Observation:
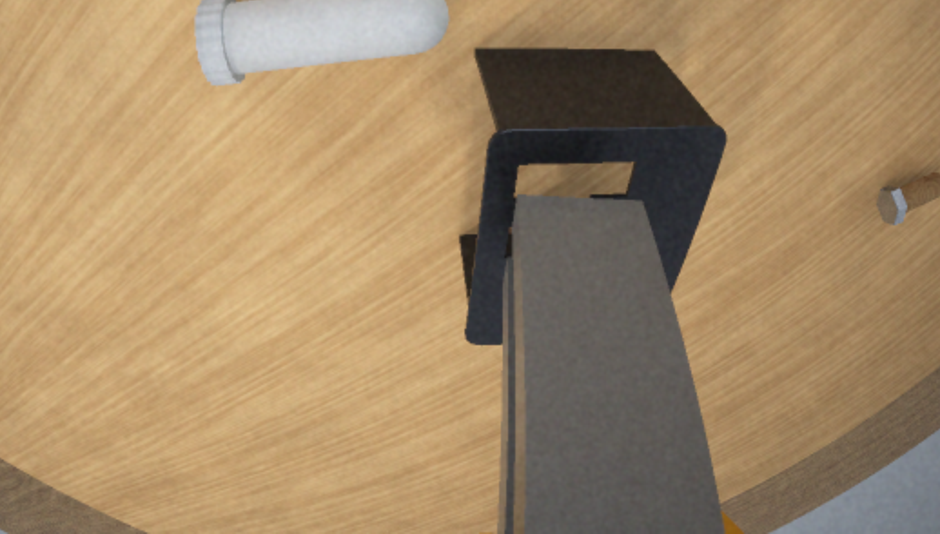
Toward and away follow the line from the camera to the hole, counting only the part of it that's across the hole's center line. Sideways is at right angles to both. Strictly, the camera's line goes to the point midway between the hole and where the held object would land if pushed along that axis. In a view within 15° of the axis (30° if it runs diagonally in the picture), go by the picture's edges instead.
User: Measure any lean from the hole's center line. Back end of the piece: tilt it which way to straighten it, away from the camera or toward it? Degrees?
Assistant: Away from the camera, 4°
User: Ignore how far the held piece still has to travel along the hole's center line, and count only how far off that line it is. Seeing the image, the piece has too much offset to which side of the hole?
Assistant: The left
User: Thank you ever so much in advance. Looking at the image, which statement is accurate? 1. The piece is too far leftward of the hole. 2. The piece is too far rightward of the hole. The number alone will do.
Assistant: 1
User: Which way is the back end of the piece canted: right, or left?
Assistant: It's canted left.
